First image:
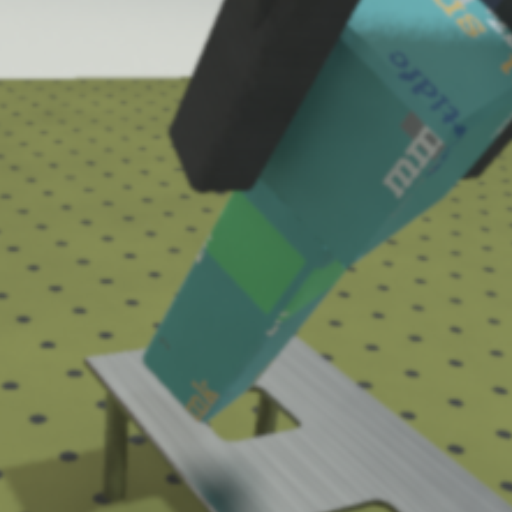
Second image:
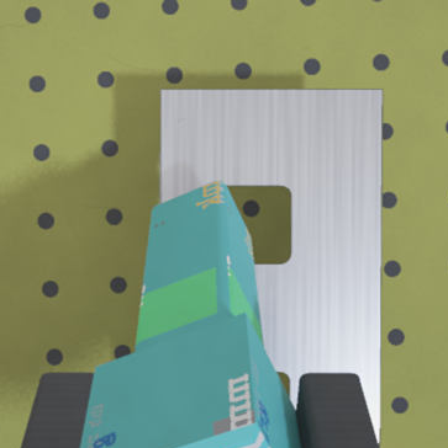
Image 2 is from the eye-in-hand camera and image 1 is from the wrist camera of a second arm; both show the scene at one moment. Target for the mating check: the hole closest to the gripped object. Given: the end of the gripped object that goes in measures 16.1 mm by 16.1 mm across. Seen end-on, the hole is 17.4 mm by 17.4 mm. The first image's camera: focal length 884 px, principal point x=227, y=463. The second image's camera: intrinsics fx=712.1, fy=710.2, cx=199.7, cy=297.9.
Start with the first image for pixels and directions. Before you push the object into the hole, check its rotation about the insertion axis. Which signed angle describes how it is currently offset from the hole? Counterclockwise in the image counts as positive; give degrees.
+24°
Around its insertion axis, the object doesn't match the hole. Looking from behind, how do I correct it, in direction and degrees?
Clockwise by 24°
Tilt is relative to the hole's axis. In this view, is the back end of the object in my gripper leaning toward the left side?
No
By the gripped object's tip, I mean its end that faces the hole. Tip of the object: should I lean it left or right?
Right.
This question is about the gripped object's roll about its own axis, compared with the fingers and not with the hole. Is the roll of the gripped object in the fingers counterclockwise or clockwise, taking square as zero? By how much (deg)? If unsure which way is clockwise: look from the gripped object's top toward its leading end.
24 deg counterclockwise
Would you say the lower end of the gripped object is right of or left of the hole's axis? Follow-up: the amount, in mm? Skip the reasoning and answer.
8.6 mm left
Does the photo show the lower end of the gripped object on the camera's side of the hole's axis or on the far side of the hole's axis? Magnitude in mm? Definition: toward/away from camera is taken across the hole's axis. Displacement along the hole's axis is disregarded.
6.8 mm to the camera's side
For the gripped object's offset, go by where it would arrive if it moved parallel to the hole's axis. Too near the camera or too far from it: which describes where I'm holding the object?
Too near the camera.
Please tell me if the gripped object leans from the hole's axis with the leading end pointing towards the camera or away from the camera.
Away
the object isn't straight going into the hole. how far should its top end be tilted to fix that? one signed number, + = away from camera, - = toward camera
+29°
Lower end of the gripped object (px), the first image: x=200, y=369
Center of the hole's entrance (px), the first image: x=243, y=412
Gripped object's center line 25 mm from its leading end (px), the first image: x=255, y=287
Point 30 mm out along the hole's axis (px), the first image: x=263, y=261
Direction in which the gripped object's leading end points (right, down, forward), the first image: [-0.36, 0.41, 0.84]
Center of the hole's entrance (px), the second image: x=252, y=224
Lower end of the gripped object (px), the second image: x=202, y=226
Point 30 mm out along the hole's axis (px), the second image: x=262, y=210
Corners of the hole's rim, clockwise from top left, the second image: x=212, y=185, x=292, y=185, x=291, y=264, x=212, y=264
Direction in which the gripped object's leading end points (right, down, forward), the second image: [0.00, -0.56, 0.83]
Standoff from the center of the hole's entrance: 11.6 mm
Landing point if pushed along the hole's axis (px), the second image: x=202, y=230
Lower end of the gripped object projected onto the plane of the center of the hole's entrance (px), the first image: x=195, y=425
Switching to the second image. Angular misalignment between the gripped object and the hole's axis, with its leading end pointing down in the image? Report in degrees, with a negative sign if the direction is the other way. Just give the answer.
-33
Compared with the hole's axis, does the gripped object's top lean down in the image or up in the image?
Down
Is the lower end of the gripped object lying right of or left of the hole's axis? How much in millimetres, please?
10.9 mm left
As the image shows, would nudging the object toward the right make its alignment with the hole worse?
No
